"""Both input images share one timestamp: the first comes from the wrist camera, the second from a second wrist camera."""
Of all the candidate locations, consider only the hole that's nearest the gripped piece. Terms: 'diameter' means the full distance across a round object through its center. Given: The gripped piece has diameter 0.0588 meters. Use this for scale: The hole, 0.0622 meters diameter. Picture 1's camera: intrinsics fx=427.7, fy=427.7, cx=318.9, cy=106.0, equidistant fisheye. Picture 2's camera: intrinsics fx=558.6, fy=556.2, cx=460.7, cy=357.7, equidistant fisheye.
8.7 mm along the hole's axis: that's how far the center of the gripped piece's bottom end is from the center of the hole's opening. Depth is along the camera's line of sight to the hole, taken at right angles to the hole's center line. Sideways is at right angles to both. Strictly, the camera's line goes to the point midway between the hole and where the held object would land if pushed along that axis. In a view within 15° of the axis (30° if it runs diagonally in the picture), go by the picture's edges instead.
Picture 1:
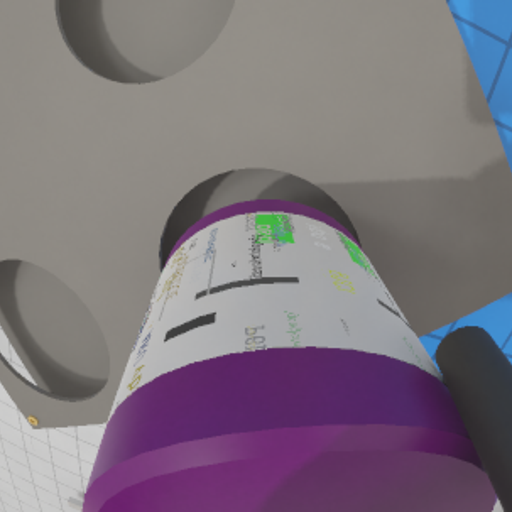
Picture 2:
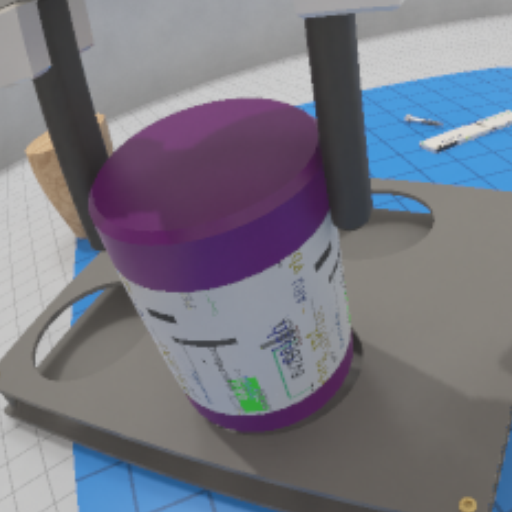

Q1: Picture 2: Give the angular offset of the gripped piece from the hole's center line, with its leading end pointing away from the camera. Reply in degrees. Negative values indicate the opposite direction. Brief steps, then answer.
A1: If it were straight, the gripped piece would be seen about 48° from end-on
It's seen about 39° from end-on
Its tail end leans 48 - 39 = 9° towards the camera, so its leading end points away from the camera
=> 9
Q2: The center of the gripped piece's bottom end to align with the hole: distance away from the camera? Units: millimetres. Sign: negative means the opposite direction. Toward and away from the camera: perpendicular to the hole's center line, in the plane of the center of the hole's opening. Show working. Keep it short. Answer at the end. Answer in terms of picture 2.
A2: Picture 2: leading end at [266, 356], hole at [274, 363]
Picture 1: leading end at [267, 294], hole at [258, 270]
Let g be the gap along the axis, d the offset away from picture 2's camera, and s the offset to the right in picture 2
s ≈ -2.1 mm
In picture 2 it looks 3.1 mm out along the axis: 0.73 g + 0.68 d = 3.1
In picture 1 it looks 4.2 mm across the axis (right is positive): -0.98 d + 0.19 s = 4.2
Solving: g = 8.6 mm, d = -4.7 mm
=> 4.7
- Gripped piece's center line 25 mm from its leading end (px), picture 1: [273, 347]
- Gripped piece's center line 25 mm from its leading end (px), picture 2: [248, 306]
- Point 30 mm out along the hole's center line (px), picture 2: [253, 296]
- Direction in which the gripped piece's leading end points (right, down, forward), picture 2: [-0.06, 0.59, 0.80]
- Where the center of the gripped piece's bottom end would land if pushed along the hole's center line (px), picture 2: [272, 374]
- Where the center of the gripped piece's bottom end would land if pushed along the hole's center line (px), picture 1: [270, 282]
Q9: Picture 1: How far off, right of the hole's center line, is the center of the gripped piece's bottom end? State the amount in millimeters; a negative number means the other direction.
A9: 4.1
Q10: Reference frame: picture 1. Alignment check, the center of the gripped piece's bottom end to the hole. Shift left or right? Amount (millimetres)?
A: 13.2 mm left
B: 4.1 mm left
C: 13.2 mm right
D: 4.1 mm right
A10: B
